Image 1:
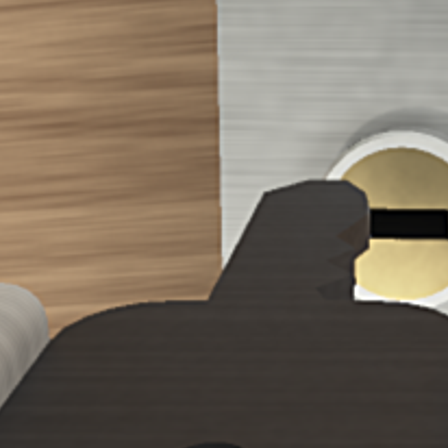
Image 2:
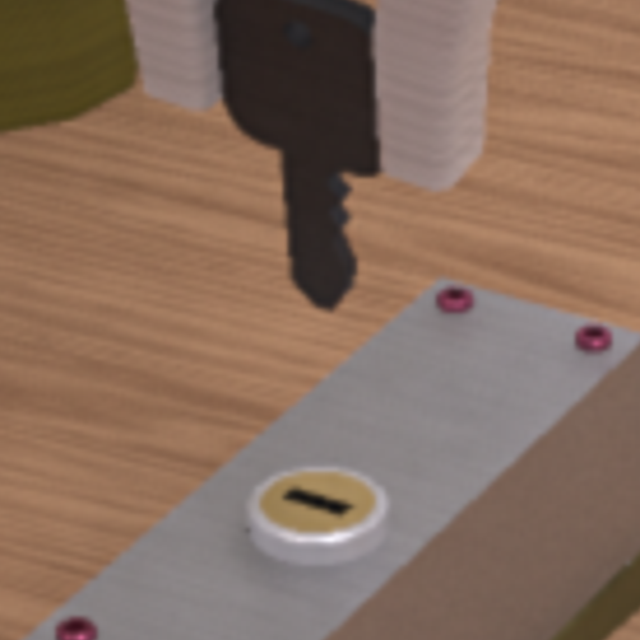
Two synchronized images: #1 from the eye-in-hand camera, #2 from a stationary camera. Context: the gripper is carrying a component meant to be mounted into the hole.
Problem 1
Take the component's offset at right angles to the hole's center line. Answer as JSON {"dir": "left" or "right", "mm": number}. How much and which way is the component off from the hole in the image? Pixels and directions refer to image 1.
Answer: {"dir": "left", "mm": 1.8}
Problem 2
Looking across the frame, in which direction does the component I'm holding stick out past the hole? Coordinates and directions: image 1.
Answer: To the left.
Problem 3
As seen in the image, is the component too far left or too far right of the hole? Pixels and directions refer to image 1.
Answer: Too far left
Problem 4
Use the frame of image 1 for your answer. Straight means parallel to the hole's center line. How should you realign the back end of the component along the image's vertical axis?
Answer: Tilt it up
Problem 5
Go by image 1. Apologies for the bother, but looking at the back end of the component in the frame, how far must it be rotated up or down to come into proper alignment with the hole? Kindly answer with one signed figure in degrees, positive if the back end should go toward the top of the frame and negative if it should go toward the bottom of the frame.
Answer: +10°
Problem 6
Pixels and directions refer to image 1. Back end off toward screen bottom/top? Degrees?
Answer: Toward screen bottom, 10°
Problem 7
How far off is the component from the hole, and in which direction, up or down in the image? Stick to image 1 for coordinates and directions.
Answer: 7.1 mm up
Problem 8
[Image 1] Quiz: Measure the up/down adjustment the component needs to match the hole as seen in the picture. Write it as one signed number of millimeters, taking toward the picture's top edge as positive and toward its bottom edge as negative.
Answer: -7.1 mm
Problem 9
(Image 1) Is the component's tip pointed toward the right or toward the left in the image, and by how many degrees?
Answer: Toward the left, 4°
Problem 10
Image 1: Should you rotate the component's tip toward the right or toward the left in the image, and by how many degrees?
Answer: Toward the right, 4°
